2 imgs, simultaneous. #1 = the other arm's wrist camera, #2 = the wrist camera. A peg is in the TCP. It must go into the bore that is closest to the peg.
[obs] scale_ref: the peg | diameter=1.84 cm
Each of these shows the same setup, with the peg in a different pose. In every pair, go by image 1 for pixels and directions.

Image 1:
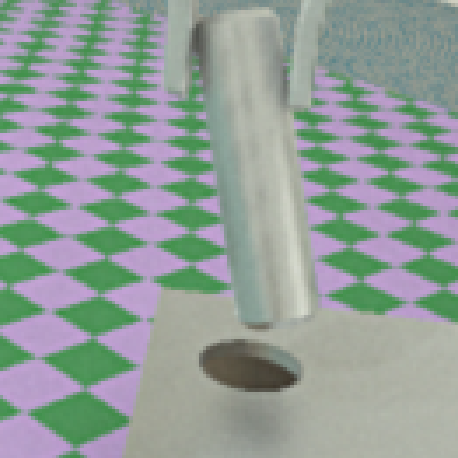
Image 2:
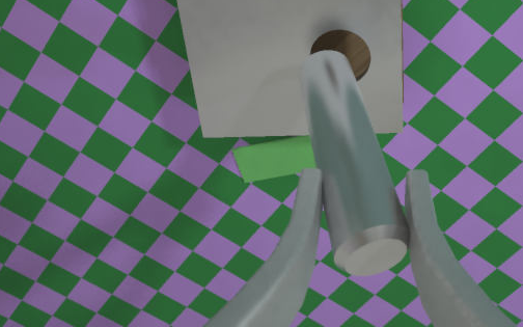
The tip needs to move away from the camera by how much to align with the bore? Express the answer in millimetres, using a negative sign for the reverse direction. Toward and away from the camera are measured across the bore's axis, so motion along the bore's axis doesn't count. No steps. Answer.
1.9
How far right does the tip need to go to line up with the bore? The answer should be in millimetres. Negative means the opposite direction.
-4.9
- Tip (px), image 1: (279, 321)
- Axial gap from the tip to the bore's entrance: 12.4 mm

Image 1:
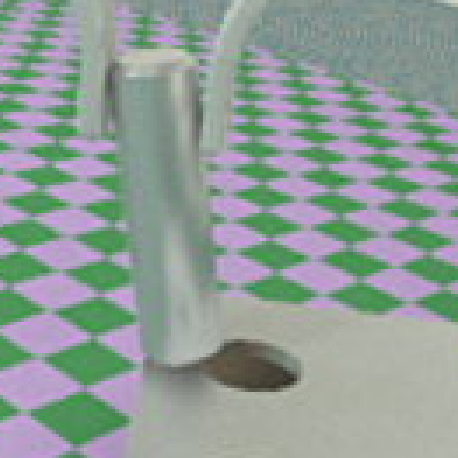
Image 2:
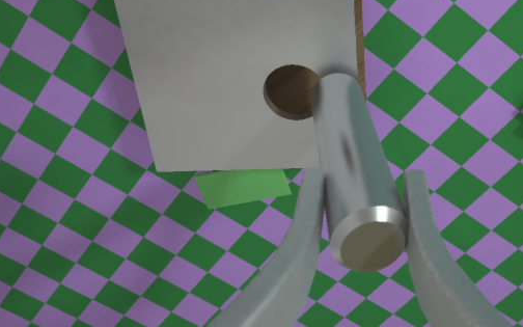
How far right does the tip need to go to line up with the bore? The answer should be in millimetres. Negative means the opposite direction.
15.3
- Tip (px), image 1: (182, 350)
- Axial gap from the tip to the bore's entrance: 1.5 mm

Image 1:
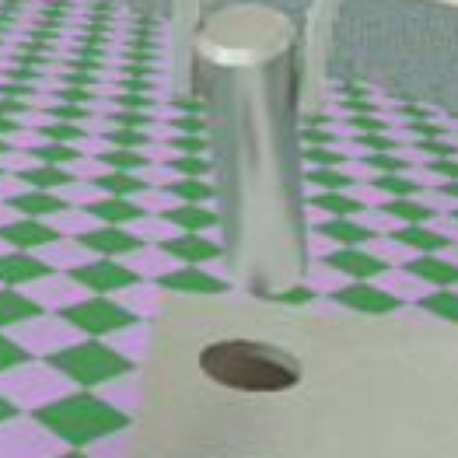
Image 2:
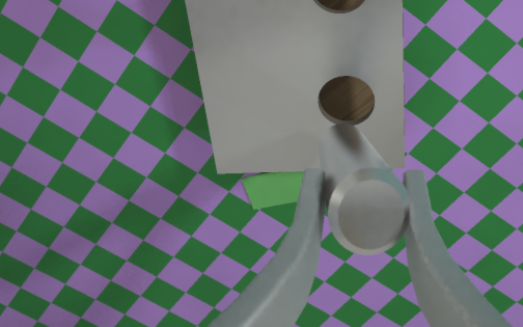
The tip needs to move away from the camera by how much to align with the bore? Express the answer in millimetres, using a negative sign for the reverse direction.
-8.1
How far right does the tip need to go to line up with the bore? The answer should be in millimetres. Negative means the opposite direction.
-0.8
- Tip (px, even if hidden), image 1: (267, 270)
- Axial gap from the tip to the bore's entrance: 19.4 mm

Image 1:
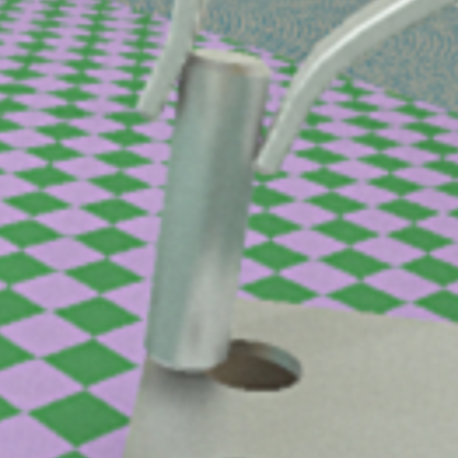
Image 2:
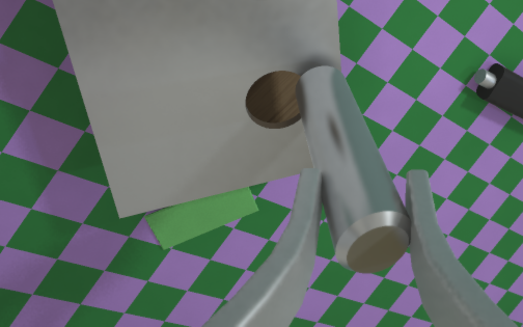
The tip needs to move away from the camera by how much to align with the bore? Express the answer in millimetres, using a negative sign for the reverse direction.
4.0
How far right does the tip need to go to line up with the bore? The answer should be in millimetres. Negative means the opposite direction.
14.6
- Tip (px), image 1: (184, 357)
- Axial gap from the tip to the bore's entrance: 2.0 mm

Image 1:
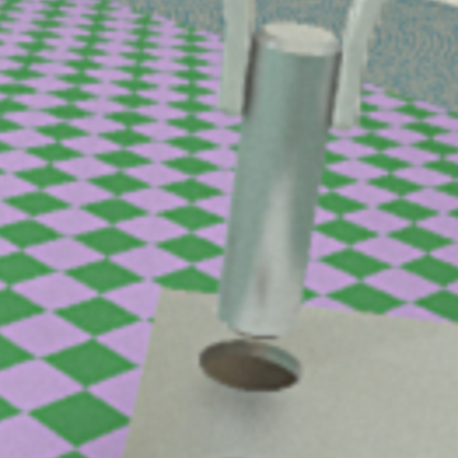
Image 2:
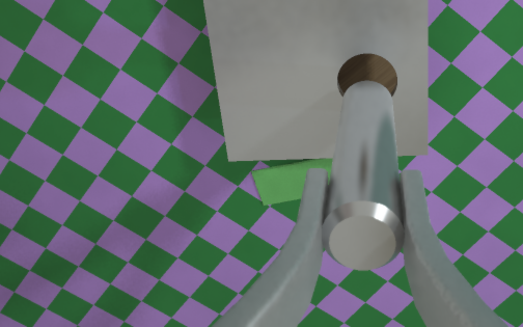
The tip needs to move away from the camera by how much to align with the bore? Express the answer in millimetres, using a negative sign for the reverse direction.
-4.0
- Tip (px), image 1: (255, 323)
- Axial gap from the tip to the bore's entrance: 8.3 mm

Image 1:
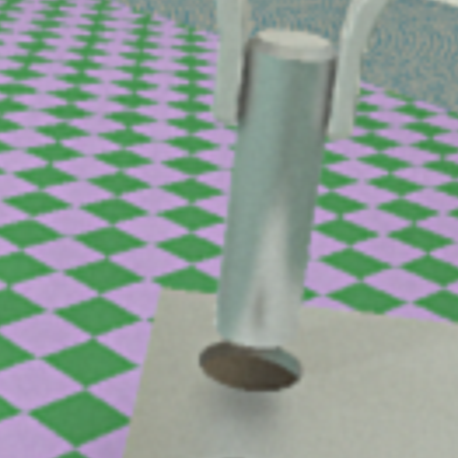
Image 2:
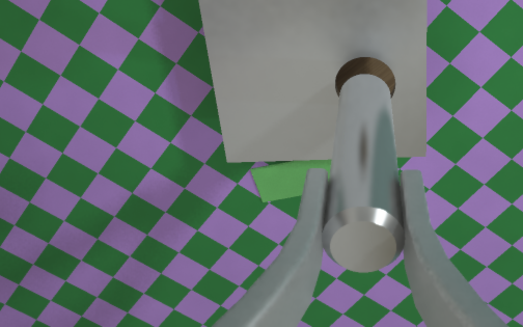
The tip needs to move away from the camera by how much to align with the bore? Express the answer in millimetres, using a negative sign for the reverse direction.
0.0
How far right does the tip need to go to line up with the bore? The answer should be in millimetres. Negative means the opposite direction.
0.0
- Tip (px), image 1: (254, 335)
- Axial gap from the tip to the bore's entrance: 7.3 mm
